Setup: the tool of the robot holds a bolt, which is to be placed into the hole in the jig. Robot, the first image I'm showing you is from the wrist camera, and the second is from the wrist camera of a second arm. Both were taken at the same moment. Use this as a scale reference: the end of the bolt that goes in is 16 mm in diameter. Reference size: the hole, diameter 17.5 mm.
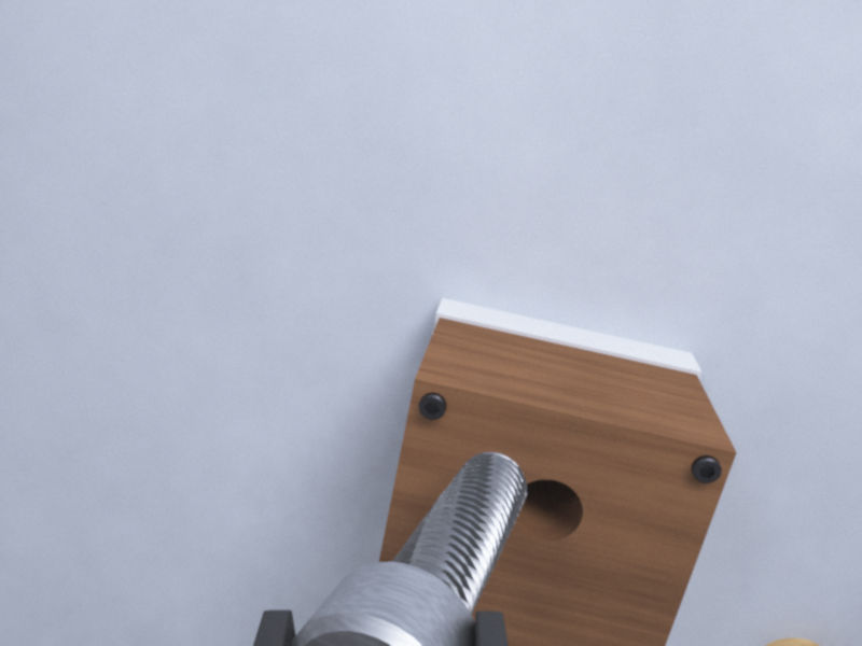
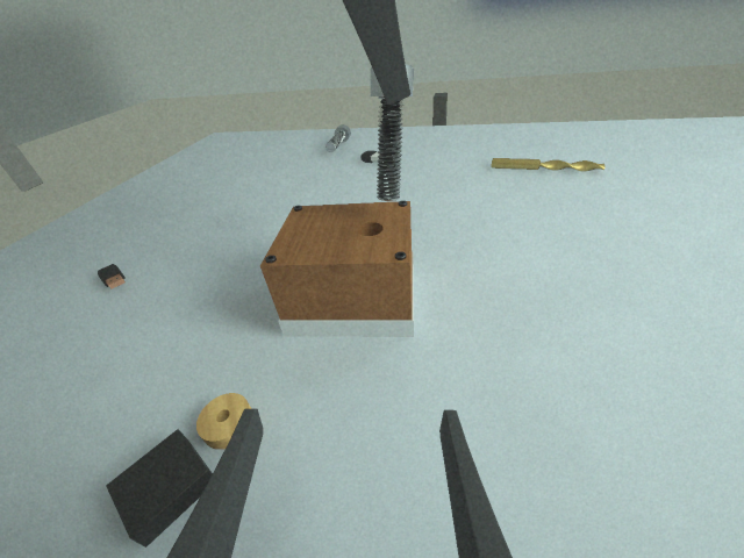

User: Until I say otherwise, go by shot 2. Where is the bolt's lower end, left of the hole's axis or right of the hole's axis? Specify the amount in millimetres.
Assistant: 14.0 mm right

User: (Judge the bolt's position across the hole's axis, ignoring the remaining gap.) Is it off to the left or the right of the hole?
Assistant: right

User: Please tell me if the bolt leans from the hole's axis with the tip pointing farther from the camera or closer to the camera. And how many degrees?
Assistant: 10.7° closer

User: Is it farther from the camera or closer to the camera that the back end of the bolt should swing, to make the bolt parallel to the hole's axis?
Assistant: closer

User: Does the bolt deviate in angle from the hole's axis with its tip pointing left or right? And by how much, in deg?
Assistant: 6.1° left

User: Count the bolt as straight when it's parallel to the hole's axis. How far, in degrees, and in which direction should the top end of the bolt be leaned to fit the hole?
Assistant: 6.1° to the left

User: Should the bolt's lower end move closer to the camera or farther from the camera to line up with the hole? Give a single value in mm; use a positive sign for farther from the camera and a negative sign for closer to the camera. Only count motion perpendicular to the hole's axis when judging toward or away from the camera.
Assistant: -13.6

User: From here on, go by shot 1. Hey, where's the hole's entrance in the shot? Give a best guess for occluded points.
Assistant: x=546, y=510

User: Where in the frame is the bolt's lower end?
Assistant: x=493, y=483

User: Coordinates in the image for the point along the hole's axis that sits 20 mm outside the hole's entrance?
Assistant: x=547, y=560

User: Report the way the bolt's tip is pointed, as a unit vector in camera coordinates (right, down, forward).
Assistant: [0.31, -0.19, 0.93]

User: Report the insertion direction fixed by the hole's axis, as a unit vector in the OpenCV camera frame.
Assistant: [0.13, -0.32, 0.94]

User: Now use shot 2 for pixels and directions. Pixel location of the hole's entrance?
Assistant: x=370, y=229

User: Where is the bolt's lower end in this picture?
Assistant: x=388, y=198

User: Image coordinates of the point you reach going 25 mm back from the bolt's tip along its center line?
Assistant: x=389, y=158

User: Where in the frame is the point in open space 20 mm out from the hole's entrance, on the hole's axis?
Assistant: x=366, y=201

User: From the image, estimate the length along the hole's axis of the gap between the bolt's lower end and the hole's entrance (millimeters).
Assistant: 14.3

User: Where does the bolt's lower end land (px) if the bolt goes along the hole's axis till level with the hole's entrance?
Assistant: x=389, y=217

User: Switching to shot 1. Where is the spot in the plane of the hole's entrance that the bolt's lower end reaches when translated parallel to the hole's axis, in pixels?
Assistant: x=496, y=453

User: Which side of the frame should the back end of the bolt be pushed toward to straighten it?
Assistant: Right

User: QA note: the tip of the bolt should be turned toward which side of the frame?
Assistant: Left
